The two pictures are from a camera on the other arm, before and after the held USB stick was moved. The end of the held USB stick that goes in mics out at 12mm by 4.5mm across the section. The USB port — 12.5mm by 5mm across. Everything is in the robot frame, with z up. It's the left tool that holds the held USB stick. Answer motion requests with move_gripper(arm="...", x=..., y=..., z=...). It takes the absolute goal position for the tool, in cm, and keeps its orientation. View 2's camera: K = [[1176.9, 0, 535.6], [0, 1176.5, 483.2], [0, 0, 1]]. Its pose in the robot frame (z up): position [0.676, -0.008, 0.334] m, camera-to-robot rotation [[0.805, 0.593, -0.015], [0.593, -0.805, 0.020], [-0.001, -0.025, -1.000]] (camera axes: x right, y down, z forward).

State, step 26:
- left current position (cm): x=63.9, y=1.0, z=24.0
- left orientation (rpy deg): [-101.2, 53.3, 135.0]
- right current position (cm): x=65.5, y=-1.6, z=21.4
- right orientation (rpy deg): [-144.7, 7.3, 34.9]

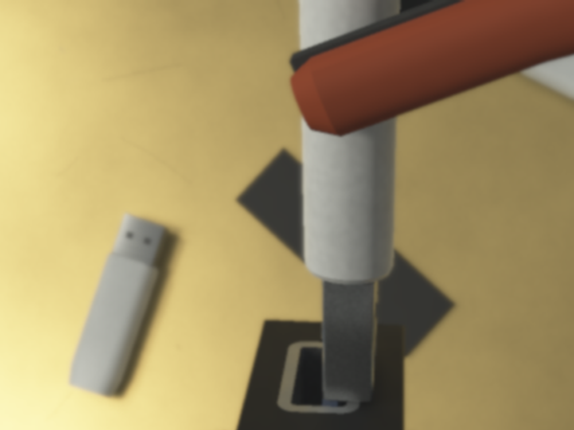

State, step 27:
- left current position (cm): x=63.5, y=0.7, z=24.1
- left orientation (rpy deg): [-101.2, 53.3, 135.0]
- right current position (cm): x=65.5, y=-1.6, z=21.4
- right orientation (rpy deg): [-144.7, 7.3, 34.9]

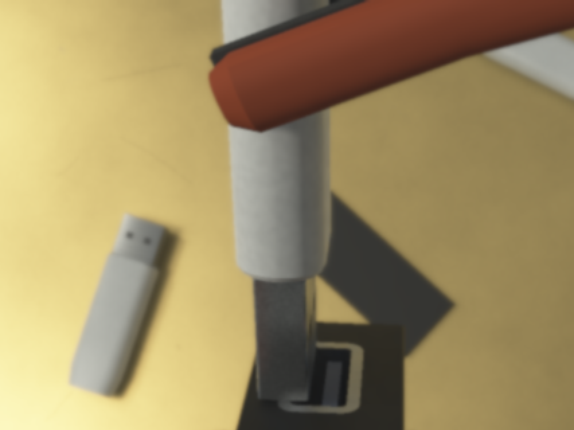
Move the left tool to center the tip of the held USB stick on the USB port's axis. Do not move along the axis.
move_gripper(arm="left", x=63.8, y=0.9, z=24.1)
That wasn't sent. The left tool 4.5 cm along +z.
move_gripper(arm="left", x=63.5, y=0.7, z=28.6)
